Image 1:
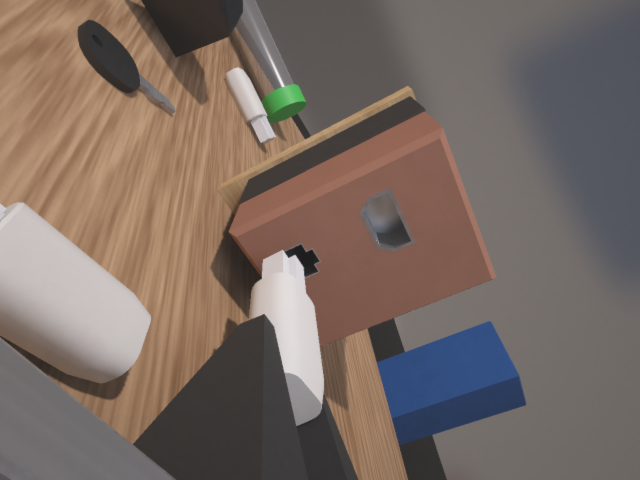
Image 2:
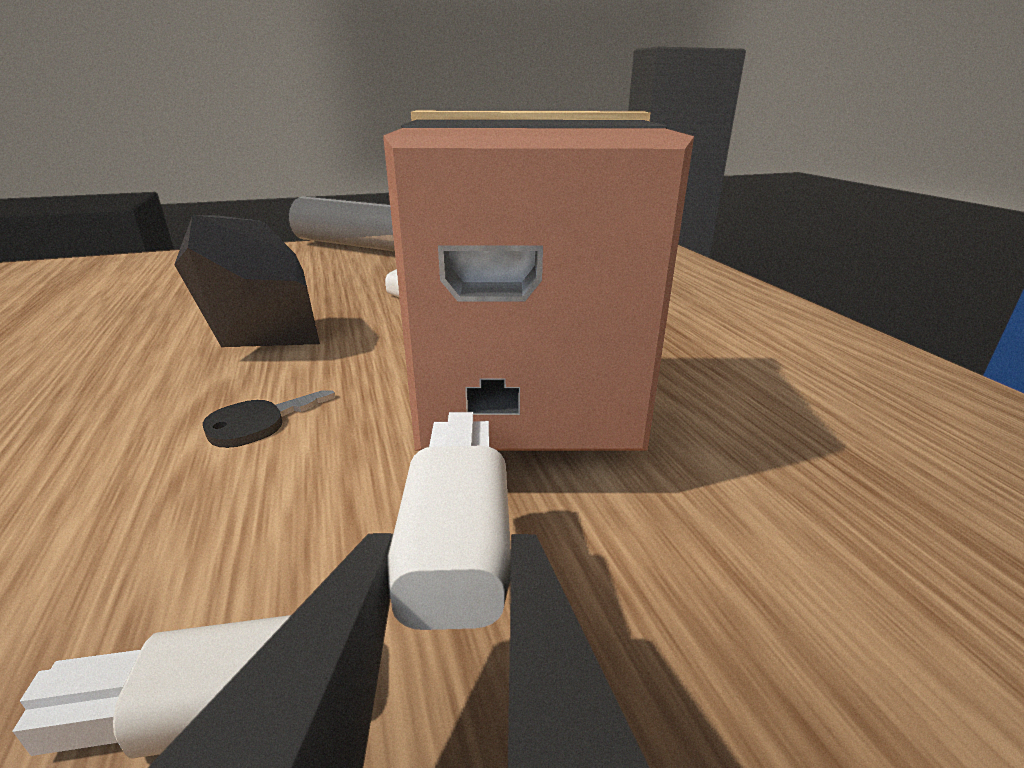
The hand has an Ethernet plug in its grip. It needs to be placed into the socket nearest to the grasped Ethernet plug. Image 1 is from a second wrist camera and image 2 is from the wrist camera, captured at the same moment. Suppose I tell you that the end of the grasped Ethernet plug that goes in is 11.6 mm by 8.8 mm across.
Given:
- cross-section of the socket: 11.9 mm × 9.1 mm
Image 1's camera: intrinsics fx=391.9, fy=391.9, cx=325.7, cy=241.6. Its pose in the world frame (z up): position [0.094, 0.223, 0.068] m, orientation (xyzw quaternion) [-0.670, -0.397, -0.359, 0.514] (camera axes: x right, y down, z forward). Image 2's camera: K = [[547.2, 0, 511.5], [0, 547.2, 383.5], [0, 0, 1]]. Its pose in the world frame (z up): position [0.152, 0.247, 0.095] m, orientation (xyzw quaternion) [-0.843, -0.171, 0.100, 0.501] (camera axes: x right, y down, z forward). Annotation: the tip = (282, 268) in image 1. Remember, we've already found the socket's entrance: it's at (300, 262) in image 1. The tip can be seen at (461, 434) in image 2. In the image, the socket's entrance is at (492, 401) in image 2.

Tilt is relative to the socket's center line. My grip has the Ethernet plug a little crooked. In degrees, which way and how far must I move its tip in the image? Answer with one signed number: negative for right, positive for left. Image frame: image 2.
-2°
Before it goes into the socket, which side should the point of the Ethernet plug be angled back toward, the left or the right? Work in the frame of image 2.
It should be angled back toward the right.
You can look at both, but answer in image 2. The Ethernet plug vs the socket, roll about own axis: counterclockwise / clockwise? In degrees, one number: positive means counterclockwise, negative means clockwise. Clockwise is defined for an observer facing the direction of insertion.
0
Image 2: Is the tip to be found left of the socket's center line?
yes
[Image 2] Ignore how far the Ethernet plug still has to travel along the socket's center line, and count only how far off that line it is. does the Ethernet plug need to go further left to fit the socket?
no
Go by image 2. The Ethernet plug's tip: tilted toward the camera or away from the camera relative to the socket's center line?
away
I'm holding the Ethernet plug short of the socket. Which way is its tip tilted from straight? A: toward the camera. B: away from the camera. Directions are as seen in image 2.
B
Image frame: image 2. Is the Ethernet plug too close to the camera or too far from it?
Too far
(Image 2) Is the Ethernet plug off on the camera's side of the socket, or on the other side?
the other side
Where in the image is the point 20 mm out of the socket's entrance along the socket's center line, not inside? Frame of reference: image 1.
(298, 300)
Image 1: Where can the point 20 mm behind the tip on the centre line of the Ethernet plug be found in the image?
(284, 312)
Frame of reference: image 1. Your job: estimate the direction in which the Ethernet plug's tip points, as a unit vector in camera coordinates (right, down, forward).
[-0.11, -0.49, 0.86]
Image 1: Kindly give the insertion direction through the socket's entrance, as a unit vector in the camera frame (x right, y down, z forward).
[-0.02, -0.50, 0.87]
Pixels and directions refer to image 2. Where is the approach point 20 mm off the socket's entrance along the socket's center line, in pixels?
(490, 451)
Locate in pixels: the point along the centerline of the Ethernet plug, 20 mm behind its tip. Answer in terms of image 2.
(457, 488)
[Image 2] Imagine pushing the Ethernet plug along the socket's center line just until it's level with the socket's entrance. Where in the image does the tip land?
(465, 408)
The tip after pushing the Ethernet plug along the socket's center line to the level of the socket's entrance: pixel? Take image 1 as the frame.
(285, 249)
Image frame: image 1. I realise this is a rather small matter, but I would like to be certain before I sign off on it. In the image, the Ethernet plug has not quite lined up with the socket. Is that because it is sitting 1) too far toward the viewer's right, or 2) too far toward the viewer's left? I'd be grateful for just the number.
2
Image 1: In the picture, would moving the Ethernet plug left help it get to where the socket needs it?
No
